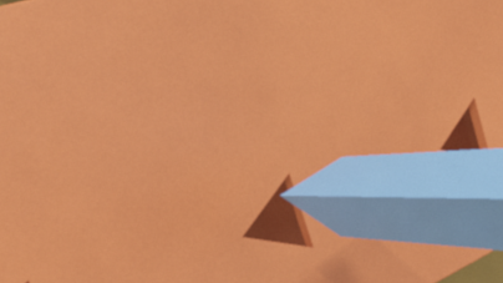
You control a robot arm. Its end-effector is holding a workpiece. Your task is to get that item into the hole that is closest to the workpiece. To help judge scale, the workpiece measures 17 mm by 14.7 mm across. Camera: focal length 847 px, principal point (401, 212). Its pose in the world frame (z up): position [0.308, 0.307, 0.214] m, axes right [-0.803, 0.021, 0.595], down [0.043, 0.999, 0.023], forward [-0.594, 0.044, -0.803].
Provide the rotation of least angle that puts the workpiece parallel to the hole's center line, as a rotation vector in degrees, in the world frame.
[0, 0, 0]
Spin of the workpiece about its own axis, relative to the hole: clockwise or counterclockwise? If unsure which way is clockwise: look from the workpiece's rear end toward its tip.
Clockwise
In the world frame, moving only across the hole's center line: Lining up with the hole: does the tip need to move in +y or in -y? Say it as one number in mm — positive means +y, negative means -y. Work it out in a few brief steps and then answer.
Move down in the image ≈ 5.4 mm, along [0.07, 1.00, 0.00]
Move away from the camera ≈ 4.3 mm, along [-1.00, 0.07, 0.00]
y: 5.4 × 1.0 + 4.3 × 0.07 = 5.7 mm
Final answer: +5.7
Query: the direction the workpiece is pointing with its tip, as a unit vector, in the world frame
[0.00, 0.00, -1.00]
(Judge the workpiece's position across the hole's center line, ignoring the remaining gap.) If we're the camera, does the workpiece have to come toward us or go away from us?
away from us
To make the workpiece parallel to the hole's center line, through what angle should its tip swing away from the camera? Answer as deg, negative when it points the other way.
0
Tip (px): (321, 196)
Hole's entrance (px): (282, 219)
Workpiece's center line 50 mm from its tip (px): (481, 198)
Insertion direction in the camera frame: [-0.60, -0.02, 0.80]
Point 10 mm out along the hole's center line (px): (303, 220)
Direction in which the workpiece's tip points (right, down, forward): [-0.60, -0.02, 0.80]
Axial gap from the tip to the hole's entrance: 24.6 mm
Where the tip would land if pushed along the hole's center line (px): (266, 195)
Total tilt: 0°
